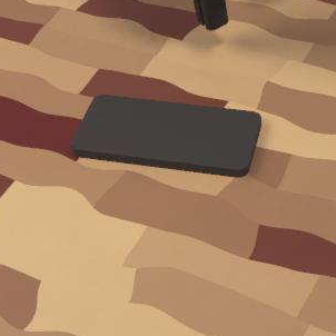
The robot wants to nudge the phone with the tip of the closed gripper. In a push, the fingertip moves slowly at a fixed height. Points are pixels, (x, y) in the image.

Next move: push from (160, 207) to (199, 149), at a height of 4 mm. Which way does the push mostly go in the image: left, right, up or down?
up

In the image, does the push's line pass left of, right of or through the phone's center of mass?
Right of it

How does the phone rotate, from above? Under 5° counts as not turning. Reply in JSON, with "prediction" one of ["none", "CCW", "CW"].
{"prediction": "CCW"}
